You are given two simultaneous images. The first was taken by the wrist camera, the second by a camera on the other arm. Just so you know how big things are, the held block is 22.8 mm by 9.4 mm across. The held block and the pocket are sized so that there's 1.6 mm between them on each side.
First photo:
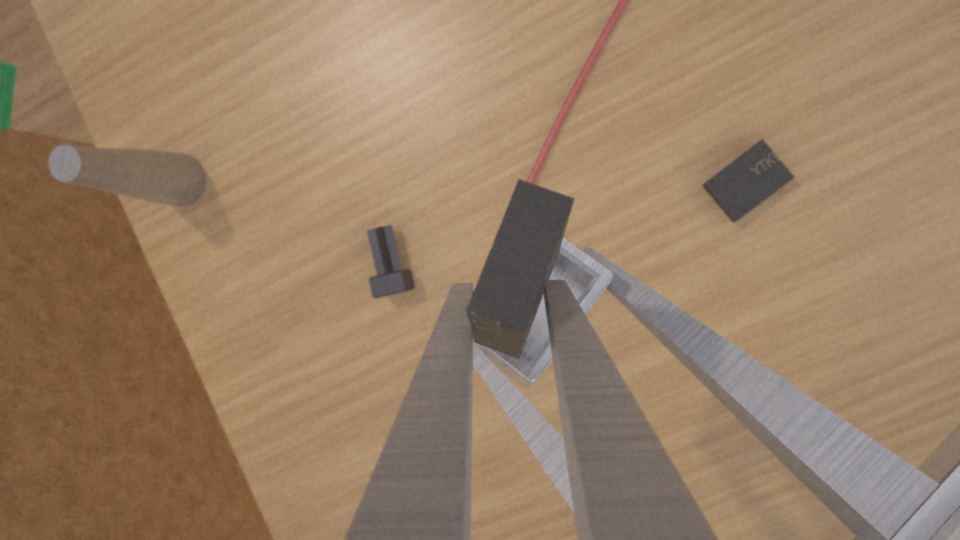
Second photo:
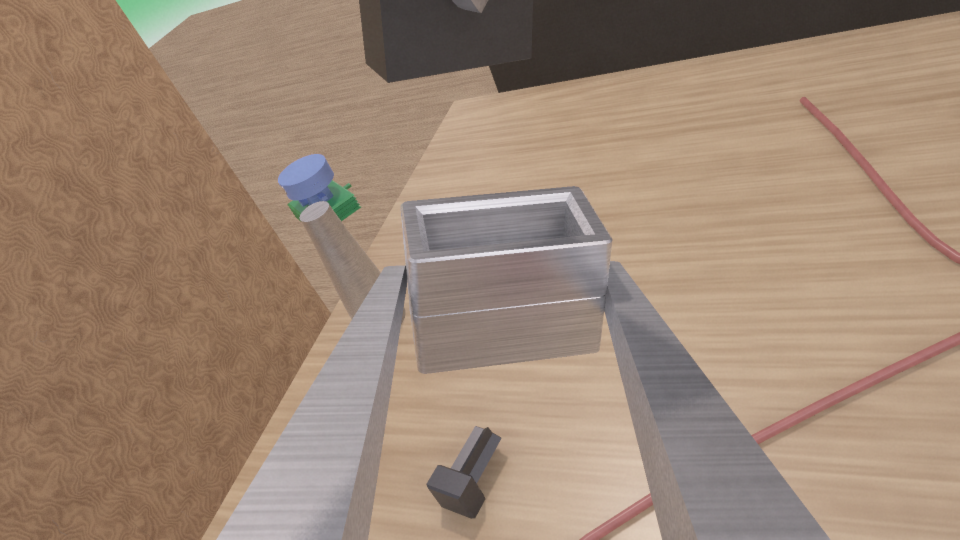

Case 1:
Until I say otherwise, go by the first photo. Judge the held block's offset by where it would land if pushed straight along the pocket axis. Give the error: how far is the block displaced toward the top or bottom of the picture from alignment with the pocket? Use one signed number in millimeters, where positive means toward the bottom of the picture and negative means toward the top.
+4.7 mm
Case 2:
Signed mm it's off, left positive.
6.5 mm
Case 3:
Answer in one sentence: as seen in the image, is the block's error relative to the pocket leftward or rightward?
Its error is leftward.
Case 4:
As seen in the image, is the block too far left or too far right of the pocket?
Too far left
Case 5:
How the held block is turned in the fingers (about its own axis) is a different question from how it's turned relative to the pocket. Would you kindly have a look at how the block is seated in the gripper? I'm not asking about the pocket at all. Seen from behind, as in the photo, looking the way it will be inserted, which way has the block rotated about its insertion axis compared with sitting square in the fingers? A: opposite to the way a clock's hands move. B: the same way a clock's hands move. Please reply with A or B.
B
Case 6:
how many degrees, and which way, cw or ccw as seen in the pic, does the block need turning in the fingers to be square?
23° ccw
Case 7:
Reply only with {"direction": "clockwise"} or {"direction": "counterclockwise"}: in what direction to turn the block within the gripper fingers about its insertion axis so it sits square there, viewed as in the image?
{"direction": "counterclockwise"}
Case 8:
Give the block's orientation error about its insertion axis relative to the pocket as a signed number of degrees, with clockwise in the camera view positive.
-17°
